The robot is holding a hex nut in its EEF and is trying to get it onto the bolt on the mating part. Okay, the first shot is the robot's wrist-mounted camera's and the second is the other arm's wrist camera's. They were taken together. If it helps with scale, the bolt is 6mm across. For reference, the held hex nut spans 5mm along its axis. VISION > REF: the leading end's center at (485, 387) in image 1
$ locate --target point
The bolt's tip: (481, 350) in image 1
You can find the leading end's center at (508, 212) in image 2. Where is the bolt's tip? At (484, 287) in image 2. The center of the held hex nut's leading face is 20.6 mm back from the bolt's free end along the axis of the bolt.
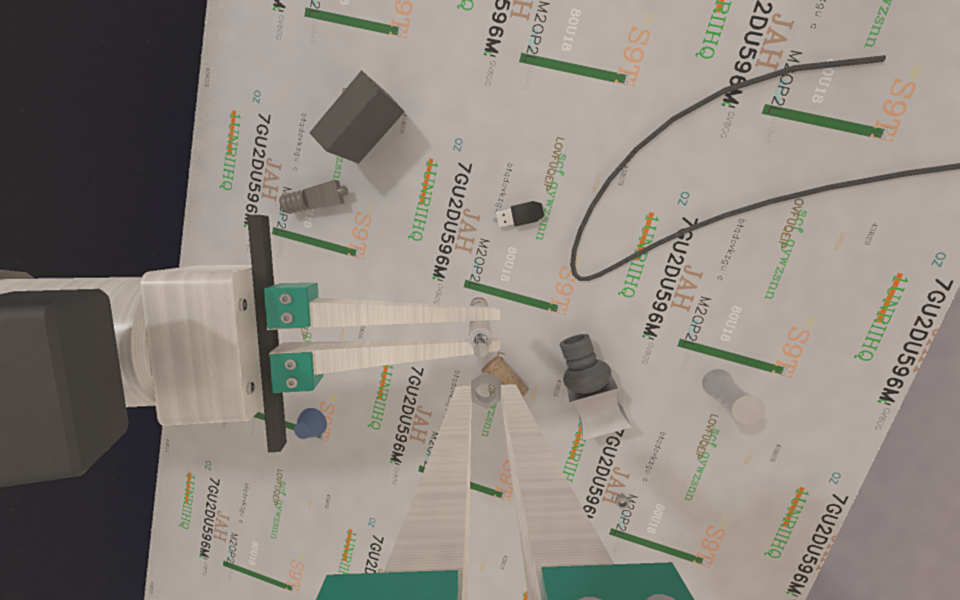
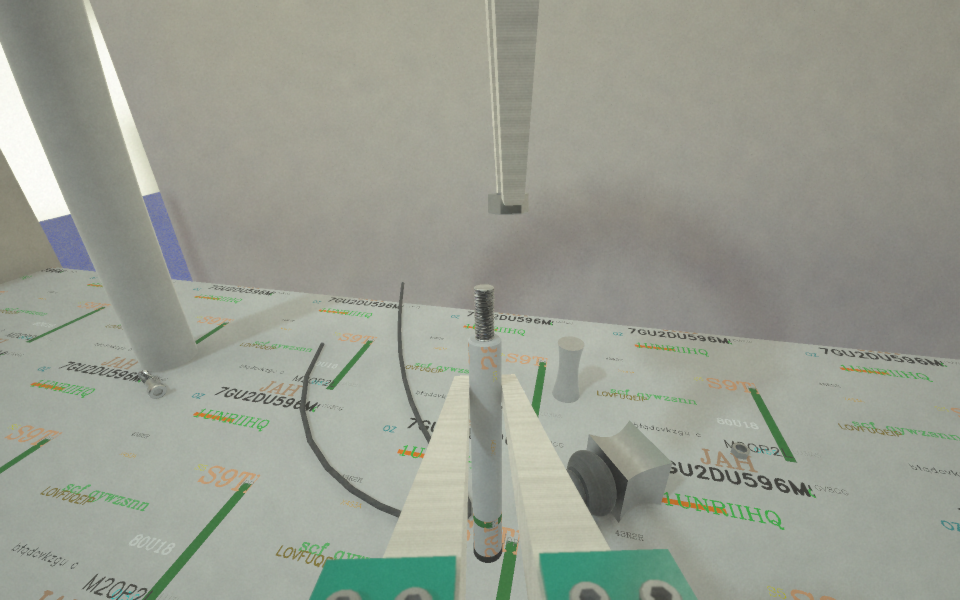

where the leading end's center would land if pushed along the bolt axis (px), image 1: (484, 367)
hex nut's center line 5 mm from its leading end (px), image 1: (486, 393)
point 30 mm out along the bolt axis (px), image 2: (482, 177)
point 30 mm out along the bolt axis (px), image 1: (482, 377)
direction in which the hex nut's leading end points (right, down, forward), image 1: [-0.01, -0.16, 0.99]
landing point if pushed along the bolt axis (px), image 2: (508, 285)

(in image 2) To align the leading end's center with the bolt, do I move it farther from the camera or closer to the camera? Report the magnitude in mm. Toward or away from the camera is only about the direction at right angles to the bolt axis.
1.6 mm closer

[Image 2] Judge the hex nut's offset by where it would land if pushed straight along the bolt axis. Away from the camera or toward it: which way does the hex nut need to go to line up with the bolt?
toward

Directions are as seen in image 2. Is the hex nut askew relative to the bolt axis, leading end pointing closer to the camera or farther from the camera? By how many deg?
0 deg

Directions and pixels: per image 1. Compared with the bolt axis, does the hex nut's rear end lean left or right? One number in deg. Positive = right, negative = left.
0

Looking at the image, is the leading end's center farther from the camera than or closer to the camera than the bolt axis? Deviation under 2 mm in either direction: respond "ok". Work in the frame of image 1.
farther

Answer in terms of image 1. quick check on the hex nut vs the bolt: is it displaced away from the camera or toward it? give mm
away from the camera, 7.1 mm
